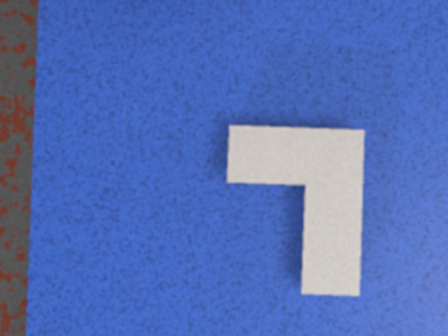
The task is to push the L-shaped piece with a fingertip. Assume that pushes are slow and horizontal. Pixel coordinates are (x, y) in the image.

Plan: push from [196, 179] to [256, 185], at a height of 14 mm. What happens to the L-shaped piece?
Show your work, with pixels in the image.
In the image, it goes mostly right.
The center of mass is at [311, 192].
The push's line passes through the center of mass.
Pushing right, through the center of mass, slides it with almost no turn.
Answer: It slides along with almost no turn.
